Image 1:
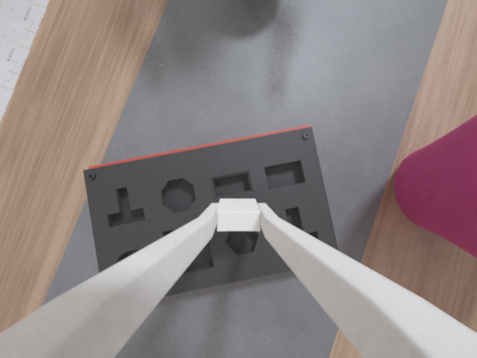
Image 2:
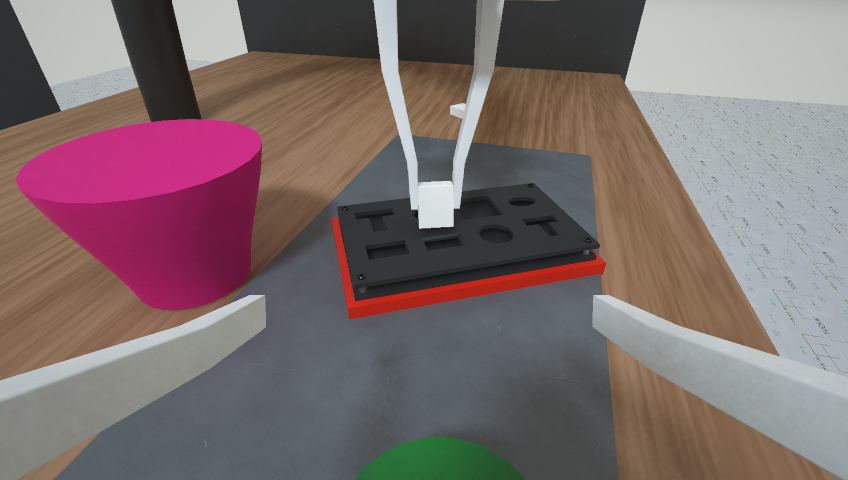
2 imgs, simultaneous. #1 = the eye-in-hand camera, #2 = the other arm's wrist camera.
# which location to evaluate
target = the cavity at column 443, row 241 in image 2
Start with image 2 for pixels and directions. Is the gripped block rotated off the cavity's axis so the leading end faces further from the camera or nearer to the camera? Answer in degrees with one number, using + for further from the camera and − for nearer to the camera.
-11
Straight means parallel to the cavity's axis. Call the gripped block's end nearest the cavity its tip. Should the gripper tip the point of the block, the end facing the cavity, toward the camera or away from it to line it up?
Away from it
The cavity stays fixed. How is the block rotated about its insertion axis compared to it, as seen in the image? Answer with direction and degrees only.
clockwise 11 degrees
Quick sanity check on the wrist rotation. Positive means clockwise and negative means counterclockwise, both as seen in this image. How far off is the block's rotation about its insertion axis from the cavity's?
11°
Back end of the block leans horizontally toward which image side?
Left
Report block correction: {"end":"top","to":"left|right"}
{"end":"top","to":"right"}
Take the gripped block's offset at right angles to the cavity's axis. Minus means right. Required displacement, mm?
-5.5 mm
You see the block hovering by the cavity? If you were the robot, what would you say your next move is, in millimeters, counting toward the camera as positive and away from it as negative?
+13.6 mm
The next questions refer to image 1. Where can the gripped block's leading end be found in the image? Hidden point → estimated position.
(237, 206)
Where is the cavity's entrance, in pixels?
(231, 184)
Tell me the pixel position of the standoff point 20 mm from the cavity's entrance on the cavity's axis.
(231, 184)
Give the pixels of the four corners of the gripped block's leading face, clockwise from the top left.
(221, 199), (253, 199), (253, 213), (221, 213)
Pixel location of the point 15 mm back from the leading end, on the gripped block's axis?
(238, 213)
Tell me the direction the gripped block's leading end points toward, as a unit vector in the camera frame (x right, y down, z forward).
[-0.03, -0.14, 0.99]
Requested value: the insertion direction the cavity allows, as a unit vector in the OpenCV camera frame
[-0.01, 0.05, 1.00]
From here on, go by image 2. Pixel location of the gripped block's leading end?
(435, 225)
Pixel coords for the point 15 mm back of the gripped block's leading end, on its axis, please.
(435, 204)
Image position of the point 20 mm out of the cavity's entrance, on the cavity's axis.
(444, 214)
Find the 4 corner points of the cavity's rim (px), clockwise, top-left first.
(423, 238), (457, 233), (463, 243), (428, 249)
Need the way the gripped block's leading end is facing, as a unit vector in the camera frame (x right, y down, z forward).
[0.02, 0.92, 0.40]
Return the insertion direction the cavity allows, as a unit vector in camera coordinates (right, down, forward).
[-0.01, 0.83, 0.56]
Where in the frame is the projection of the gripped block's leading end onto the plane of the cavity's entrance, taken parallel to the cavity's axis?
(435, 229)
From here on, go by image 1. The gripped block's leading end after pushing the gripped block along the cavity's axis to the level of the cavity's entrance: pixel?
(237, 205)
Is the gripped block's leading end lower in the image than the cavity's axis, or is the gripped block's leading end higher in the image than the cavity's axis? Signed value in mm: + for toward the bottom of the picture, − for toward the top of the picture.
14.2
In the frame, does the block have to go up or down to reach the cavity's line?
It has to go up in the frame.
